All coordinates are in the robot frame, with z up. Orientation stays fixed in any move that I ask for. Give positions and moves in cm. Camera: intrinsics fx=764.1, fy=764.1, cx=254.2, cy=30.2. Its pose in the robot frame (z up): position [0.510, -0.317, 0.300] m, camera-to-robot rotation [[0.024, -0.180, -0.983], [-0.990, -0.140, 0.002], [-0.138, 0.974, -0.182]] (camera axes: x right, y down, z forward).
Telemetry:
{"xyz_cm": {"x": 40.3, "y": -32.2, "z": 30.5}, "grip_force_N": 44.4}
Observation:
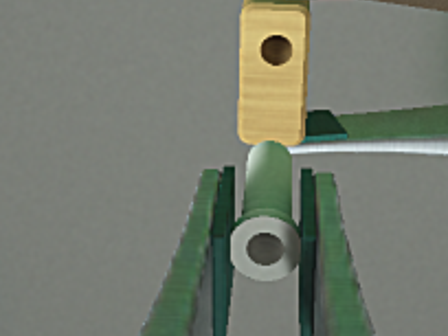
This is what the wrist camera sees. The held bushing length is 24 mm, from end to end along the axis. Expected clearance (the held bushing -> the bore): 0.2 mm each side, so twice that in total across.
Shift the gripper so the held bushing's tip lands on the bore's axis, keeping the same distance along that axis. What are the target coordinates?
{"x": 40.3, "y": -32.2, "z": 30.5}
